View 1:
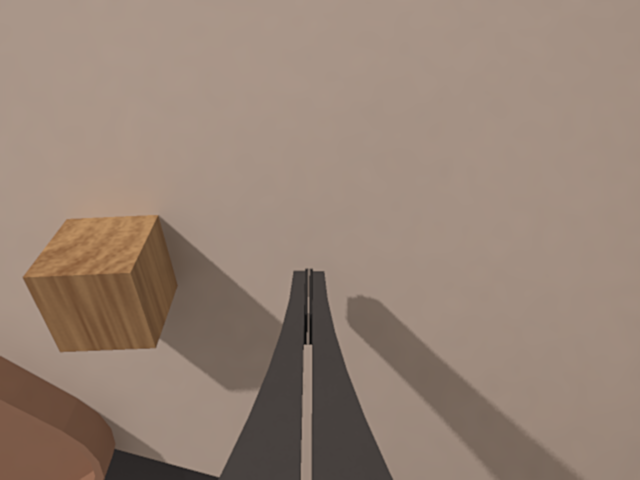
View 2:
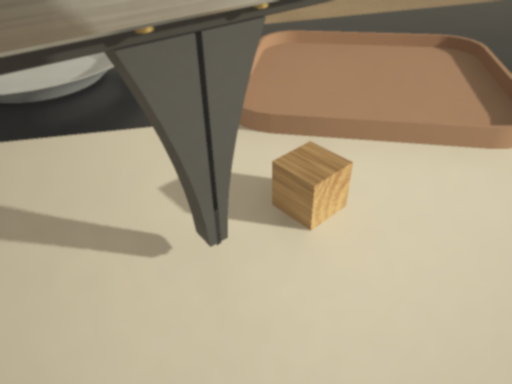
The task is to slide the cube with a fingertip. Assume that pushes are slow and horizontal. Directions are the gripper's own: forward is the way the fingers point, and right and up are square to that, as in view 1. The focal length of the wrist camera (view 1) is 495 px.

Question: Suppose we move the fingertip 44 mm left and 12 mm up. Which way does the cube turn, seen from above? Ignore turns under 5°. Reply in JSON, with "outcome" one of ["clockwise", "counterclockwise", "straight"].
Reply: {"outcome": "counterclockwise"}
